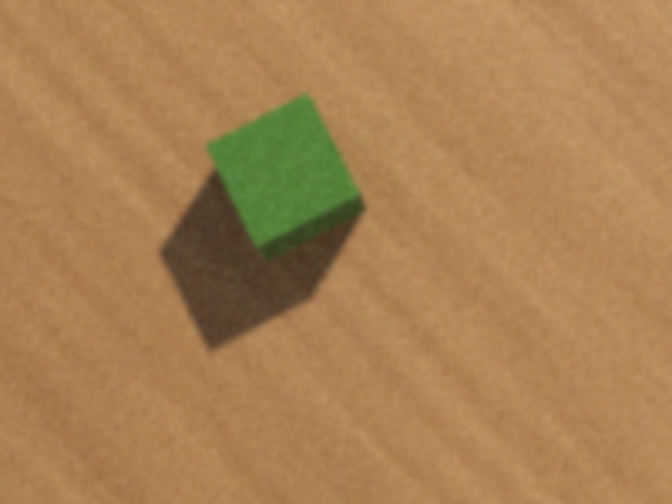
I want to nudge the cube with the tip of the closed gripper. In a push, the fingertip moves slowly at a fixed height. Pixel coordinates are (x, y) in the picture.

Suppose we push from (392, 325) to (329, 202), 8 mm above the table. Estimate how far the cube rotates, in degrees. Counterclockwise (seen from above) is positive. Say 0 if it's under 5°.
42

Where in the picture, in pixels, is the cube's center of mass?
(287, 178)

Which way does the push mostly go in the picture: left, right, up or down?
up
